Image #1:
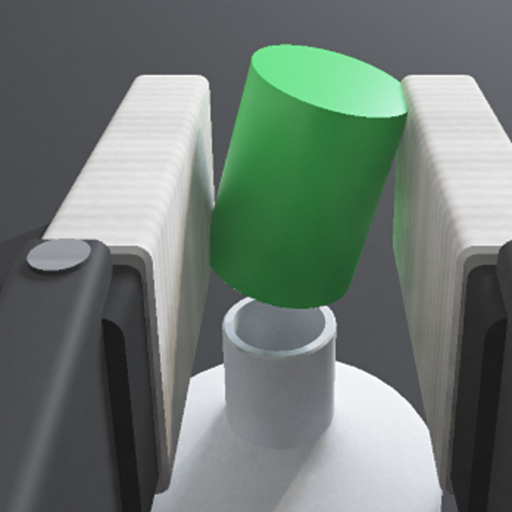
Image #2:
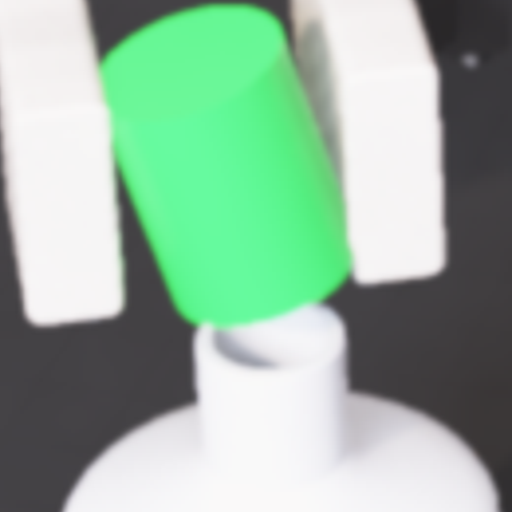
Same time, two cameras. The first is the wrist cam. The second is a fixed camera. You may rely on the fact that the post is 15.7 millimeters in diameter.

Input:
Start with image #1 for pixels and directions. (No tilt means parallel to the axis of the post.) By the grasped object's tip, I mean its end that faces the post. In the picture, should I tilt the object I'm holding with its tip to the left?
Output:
No
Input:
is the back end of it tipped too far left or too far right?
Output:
right
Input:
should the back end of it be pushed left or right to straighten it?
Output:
left
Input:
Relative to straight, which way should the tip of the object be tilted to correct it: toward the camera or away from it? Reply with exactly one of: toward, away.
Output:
toward
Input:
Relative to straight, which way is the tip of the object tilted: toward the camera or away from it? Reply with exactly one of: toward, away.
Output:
away
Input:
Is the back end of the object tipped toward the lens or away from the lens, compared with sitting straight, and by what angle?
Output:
Toward the lens, 2.4°
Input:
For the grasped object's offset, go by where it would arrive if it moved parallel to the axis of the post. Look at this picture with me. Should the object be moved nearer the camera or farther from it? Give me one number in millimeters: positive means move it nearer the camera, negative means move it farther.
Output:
+0.8 mm
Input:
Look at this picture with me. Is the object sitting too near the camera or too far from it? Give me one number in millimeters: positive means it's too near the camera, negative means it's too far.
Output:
-0.8 mm
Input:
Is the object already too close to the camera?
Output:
No
